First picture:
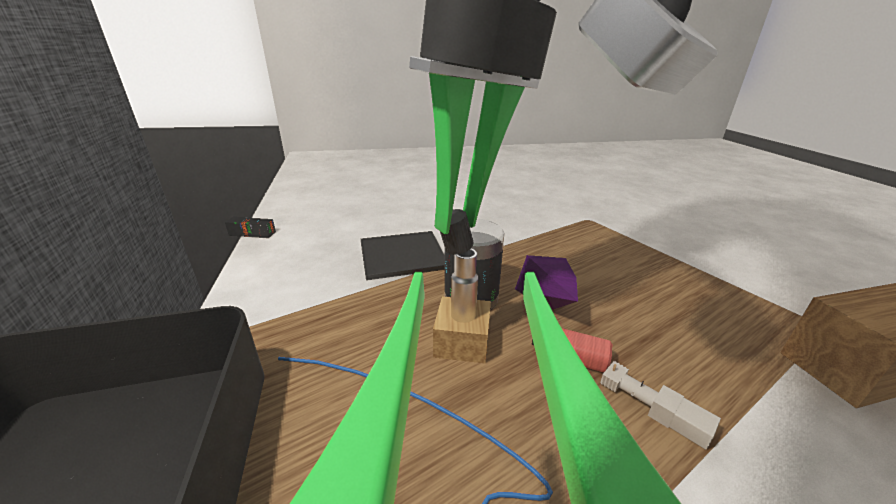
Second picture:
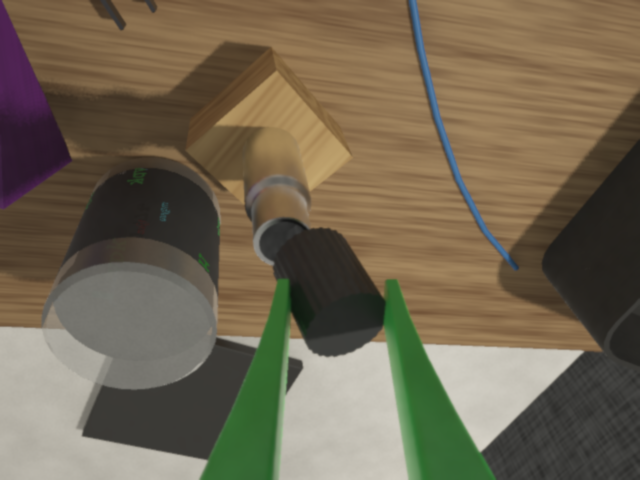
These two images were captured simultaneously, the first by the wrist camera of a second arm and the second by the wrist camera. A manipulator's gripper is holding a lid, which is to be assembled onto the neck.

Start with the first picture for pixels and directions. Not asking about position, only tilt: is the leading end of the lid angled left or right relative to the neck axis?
Right

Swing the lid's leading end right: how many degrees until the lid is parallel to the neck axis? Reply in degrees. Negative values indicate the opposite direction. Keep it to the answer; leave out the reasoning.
-15

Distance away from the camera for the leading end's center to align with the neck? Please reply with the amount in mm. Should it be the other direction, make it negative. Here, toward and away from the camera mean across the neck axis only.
+4.5

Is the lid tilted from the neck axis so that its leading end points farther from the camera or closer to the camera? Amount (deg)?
Farther, 5°

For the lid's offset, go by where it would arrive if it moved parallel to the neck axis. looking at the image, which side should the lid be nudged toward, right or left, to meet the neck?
right

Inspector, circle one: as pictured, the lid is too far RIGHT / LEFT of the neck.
Left
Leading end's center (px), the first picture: [459, 245]
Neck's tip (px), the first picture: [465, 252]
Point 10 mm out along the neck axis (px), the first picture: [466, 241]
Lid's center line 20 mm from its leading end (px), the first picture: [453, 222]
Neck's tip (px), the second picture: [283, 243]
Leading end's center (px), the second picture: [310, 259]
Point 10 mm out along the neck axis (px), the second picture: [286, 264]
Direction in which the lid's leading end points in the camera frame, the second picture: [-0.36, -0.61, 0.71]
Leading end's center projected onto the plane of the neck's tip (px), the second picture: [307, 242]
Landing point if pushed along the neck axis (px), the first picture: [459, 255]

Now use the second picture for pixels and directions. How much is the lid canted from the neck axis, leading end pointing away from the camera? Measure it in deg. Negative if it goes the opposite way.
-9

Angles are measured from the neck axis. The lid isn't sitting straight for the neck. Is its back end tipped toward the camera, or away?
Away
